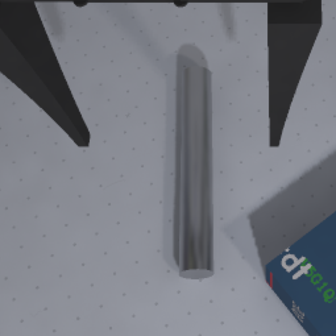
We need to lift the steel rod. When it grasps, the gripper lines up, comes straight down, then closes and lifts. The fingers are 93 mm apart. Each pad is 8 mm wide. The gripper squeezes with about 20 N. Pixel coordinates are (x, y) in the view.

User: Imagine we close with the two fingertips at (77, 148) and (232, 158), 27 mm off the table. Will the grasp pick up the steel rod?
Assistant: No.
